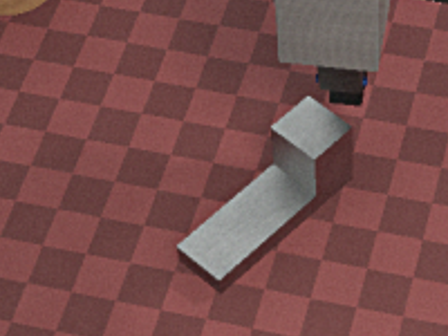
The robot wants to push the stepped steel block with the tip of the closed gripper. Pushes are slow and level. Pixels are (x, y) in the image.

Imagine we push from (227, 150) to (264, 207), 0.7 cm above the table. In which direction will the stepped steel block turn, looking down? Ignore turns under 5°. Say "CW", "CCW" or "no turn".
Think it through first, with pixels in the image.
In the image, it goes mostly down.
The center of mass is at (284, 185). Projected to the push's height, it's at (285, 193).
The push's line passes left of the center of mass.
Pushing down, left of the center of mass, turns it counterclockwise.
Answer: CCW
